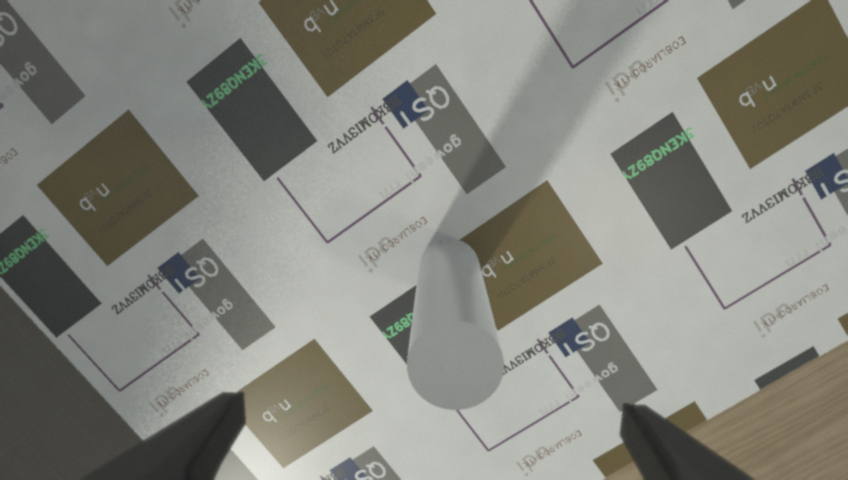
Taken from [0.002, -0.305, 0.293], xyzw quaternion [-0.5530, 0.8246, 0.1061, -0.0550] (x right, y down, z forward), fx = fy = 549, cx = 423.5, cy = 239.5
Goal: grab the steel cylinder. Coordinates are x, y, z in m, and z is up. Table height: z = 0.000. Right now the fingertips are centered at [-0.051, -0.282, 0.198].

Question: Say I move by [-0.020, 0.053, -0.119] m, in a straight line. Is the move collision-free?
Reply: No
